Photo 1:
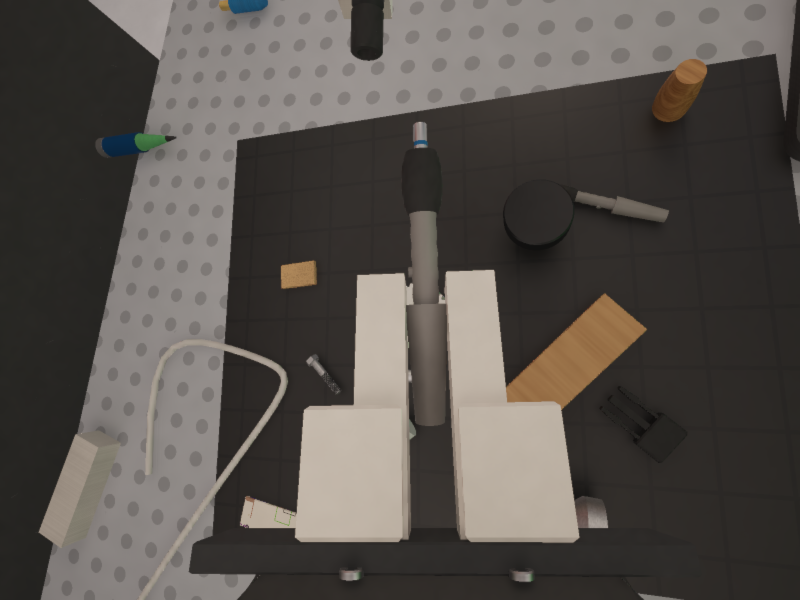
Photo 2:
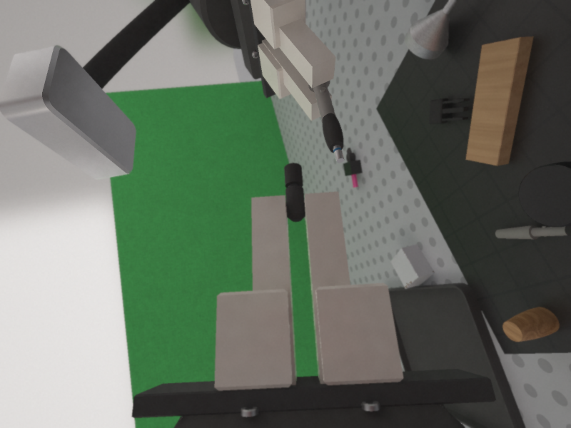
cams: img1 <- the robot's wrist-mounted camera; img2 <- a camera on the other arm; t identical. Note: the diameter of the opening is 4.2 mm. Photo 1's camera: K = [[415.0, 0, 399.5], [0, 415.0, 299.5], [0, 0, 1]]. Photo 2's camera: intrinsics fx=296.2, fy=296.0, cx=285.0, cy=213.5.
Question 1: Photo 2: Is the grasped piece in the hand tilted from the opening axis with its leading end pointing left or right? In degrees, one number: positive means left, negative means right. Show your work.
Leading end at (340, 160)
30 mm back along its center line: (327, 112)
If it were straight, that would be at (333, 108)
The difference has a component of 6.3 px left
At about 2.01 px/mm, that's 6.3 / 2.01 = 3.1 mm
Its rear end leans asin(3.1 / 30) = 6° that way, so its leading end points right
Answer: -6

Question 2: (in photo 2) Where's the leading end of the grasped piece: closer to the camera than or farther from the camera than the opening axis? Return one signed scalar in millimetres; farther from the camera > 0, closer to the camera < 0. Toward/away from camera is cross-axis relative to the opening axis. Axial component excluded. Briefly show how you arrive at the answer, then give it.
Photo 2: leading end at (340, 160), opening at (292, 166)
Photo 1: leading end at (419, 124), opening at (366, 53)
Let g be the gap along the axis, d the offset away from photo 2's camera, and s the offset to the right in photo 2
s ≈ 21.0 mm
In photo 2 it looks 1.2 mm out along the axis: 0.87 g - 0.49 d + 0.05 s = 1.2
In photo 1 it looks 15.5 mm across the axis (right is positive): 1.0 d + 0.06 s = 15.5
Solving: g = 8.2 mm, d = 14.2 mm
Answer: 14.2

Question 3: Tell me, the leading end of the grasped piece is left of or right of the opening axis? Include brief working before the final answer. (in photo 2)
Leading end at (340, 160), opening at (292, 166)
Gap along the axis ≈ 8.3 mm
Pushed straight in, it lands at (342, 176)
Its miss has a component of 48.3 px right
Scale that way ≈ 2.3 px/mm
Offset = 48.3 / 2.3 = 21.0 mm
Answer: right

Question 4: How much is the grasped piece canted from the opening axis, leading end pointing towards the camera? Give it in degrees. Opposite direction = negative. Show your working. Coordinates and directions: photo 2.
Leading end at (340, 160)
30 mm back along its center line: (327, 112)
If it were straight, that would be at (333, 108)
The difference has a component of 2.4 px farther from the camera
At about 1.32 px/mm, that's 2.4 / 1.32 = 1.8 mm
Its rear end leans asin(1.8 / 30) = 3° that way, so its leading end points closer to the camera
Answer: 3
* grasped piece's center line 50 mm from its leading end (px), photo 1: (426, 301)
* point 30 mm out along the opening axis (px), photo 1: (363, 187)
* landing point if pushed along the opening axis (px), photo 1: (420, 94)
